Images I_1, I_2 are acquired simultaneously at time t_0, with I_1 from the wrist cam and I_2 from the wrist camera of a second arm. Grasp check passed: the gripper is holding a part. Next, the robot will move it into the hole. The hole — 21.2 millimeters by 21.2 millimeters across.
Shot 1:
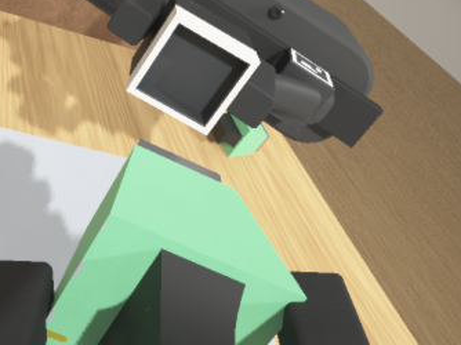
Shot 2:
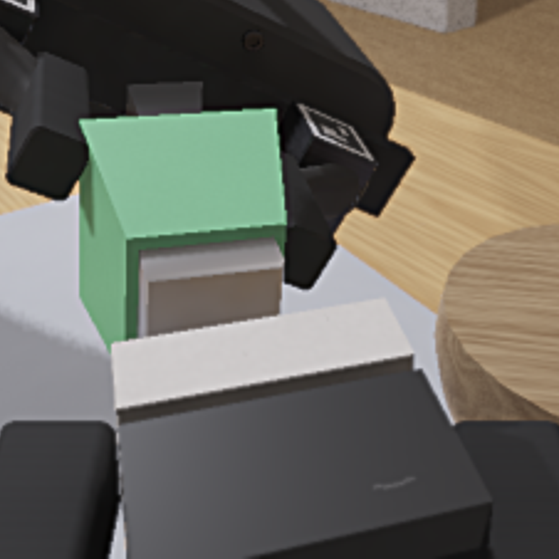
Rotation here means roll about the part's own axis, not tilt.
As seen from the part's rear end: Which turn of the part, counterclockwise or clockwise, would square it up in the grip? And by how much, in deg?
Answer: Counterclockwise, 26.9°

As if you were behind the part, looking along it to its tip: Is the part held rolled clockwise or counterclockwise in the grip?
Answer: Clockwise

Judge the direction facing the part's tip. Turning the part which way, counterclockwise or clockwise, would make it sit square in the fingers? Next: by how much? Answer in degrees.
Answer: Clockwise, 26.9°
